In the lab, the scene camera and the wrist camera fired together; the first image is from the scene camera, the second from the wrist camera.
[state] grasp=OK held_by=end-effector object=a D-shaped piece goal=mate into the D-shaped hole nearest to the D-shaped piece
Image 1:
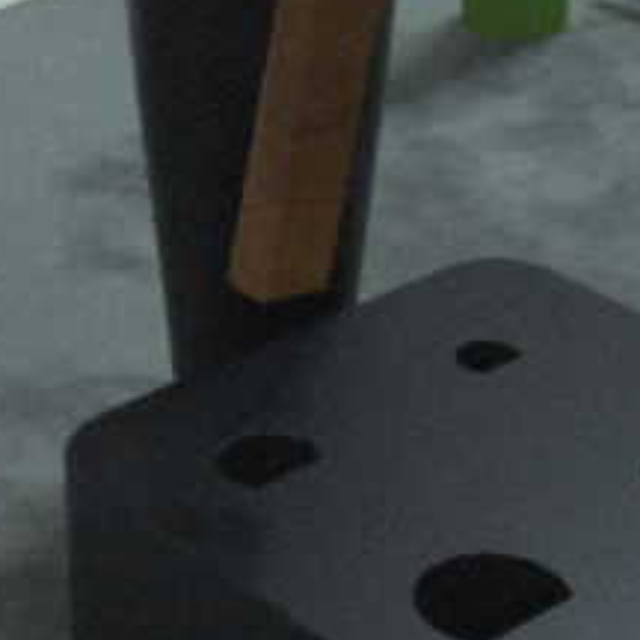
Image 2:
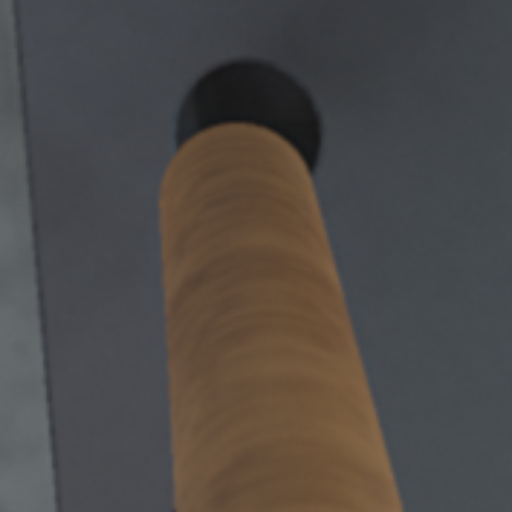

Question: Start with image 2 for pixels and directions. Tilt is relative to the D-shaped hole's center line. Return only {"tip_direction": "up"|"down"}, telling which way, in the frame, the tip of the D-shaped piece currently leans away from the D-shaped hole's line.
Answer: {"tip_direction": "up"}
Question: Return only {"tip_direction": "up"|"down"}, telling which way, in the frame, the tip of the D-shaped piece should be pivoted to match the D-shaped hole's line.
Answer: {"tip_direction": "down"}
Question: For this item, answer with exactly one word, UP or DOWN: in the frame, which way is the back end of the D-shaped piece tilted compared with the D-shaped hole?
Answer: DOWN
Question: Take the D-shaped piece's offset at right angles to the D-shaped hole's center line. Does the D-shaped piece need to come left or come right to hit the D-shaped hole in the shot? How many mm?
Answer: Left, 2 mm
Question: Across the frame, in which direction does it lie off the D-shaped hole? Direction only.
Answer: right
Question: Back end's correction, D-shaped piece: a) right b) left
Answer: b
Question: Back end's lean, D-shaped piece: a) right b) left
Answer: a
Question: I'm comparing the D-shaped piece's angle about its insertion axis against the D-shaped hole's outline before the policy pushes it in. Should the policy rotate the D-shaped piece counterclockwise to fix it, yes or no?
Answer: Yes.
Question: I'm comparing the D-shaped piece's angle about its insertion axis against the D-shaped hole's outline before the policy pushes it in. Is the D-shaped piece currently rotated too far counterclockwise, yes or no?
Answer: No.
